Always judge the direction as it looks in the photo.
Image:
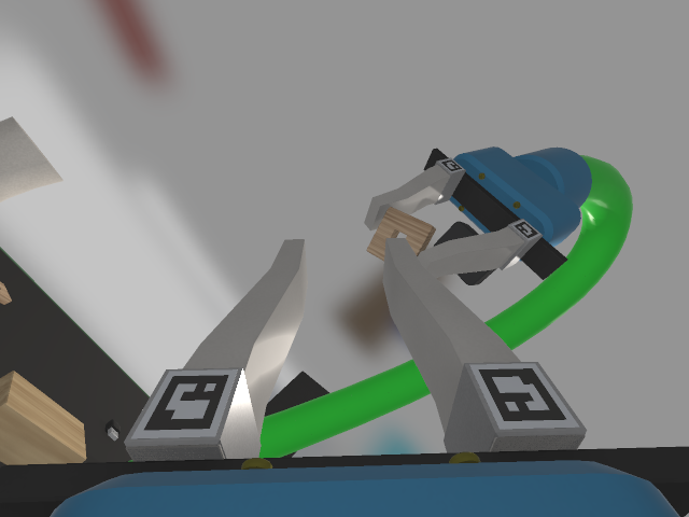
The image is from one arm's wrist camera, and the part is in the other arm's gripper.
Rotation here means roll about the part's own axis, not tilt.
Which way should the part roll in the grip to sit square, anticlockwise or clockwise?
Clockwise

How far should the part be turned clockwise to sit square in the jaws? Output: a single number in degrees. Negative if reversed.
20
